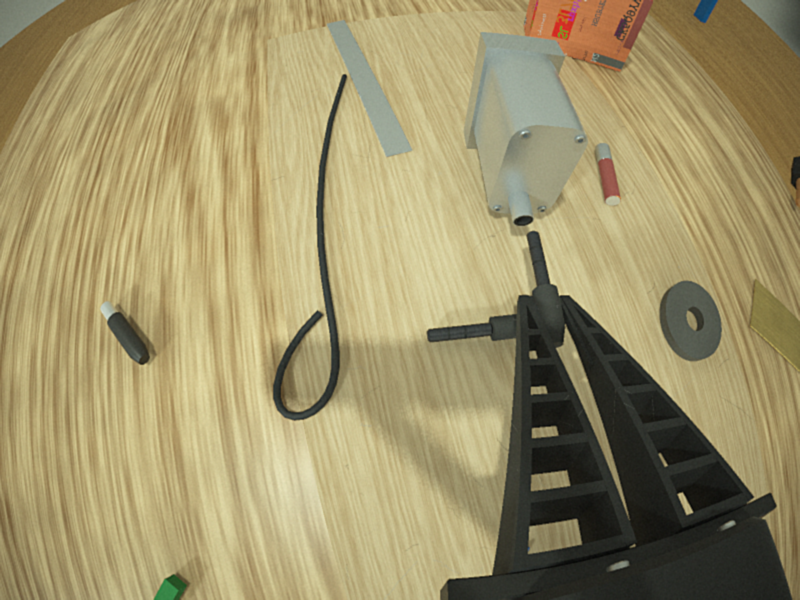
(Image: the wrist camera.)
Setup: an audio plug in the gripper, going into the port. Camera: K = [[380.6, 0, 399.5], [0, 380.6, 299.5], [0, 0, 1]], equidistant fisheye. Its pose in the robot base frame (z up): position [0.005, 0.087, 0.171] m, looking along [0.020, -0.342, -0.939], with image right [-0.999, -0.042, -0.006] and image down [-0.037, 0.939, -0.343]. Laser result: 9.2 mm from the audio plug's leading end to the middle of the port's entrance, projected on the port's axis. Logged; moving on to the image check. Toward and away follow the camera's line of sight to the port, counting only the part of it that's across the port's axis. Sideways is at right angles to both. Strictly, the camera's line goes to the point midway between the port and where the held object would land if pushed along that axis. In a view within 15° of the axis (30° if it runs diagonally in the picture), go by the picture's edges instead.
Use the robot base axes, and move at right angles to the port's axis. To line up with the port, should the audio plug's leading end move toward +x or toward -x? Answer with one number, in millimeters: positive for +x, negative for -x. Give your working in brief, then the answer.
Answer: Move to the right ≈ -2.9 mm, along [-0.92, -0.07, 0.39]
Move away from the viewer ≈ 2.9 mm, along [-0.39, -0.03, -0.92]
x: -2.9 × -0.92 + 2.9 × -0.39 = 1.5 mm
Answer: +1.5
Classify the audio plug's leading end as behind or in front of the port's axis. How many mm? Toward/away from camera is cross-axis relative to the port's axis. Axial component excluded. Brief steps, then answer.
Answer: Leading end at [532, 233], port at [523, 220]
Gap along the axis ≈ 9.2 mm
Pushed straight in, it lands at [528, 216]
Its miss has a component of 3.0 px toward the viewer
Scale that way ≈ 1.05 px/mm
Offset = 3.0 / 1.05 = 2.9 mm
Answer: in front, 2.9 mm
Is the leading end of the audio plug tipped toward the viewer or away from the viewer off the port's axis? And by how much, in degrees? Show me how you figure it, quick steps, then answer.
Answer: If it were straight, the audio plug would be seen about 62° from end-on
It's seen about 55° from end-on
Its rear end leans 62 - 55 = 7° toward the viewer, so its leading end points away from the viewer
Answer: away, 7°
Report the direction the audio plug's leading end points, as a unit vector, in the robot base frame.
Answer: [0.04, -0.99, -0.13]
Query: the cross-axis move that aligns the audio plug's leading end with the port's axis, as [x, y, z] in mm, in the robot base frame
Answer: [1.5, 0.1, -3.8]
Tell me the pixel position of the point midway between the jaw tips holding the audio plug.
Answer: [543, 298]
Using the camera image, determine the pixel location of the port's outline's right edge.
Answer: [530, 219]
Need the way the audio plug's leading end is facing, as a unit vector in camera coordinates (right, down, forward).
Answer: [0.00, -0.89, 0.46]
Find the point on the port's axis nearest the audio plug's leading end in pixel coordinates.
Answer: [527, 237]
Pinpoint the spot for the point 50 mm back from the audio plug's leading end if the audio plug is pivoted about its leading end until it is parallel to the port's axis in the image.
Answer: [551, 339]
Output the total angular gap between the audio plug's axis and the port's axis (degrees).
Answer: 8°
